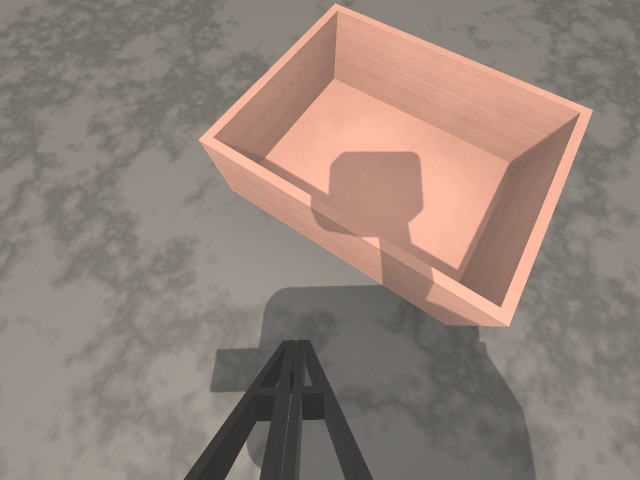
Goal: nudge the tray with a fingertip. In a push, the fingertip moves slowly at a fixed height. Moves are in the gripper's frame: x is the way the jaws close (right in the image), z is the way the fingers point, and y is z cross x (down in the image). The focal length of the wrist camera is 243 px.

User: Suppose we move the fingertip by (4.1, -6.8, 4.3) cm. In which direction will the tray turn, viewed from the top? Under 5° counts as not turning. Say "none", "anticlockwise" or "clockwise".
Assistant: none

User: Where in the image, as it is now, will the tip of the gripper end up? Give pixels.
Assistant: (377, 177)

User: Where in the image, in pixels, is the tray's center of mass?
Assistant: (384, 163)

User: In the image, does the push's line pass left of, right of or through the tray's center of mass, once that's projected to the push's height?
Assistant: Through it
